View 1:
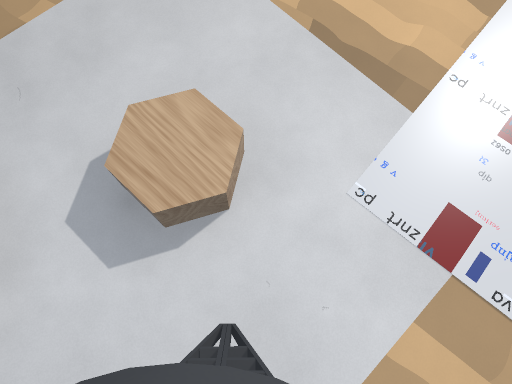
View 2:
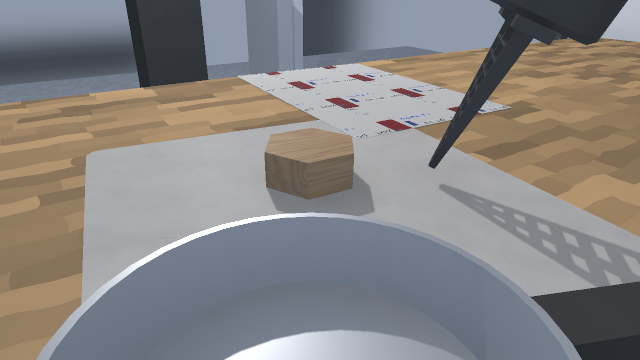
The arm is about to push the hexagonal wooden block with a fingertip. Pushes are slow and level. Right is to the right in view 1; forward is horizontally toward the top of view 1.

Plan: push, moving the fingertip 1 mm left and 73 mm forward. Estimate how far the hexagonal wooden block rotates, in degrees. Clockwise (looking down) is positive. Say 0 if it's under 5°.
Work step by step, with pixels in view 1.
The push goes from (227, 328) to (230, 176).
In view 1, it goes mostly up.
The center of mass is at (180, 158).
The push's line passes right of the center of mass.
Pushing up, right of the center of mass, turns it counterclockwise.
Answer: -18
